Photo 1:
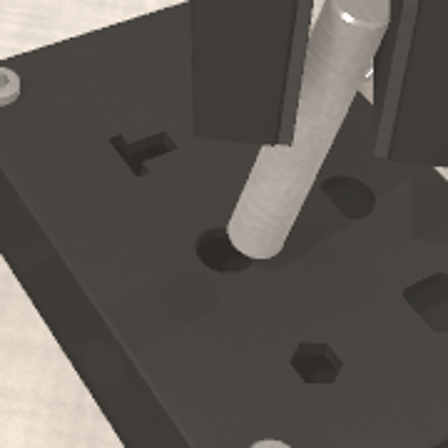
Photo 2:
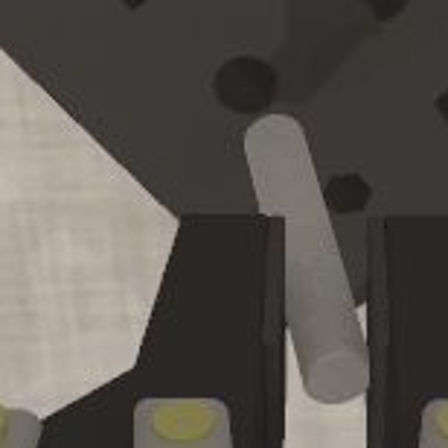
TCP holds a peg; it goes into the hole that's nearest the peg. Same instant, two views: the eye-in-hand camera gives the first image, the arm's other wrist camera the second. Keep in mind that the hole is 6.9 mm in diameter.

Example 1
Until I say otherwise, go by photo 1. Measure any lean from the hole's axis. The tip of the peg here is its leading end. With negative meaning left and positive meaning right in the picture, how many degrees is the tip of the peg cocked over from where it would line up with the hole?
-8°
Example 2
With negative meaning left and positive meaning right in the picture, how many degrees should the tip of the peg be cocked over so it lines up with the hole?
8°
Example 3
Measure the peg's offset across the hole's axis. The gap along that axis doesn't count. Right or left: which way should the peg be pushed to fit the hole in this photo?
It should be pushed to the left.
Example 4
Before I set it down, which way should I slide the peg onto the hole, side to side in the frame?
Left
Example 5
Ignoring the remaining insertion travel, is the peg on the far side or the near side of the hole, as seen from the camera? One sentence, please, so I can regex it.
It is on the near side.
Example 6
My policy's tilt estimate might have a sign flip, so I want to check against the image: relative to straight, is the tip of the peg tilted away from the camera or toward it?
The tip is tilted away from the camera.
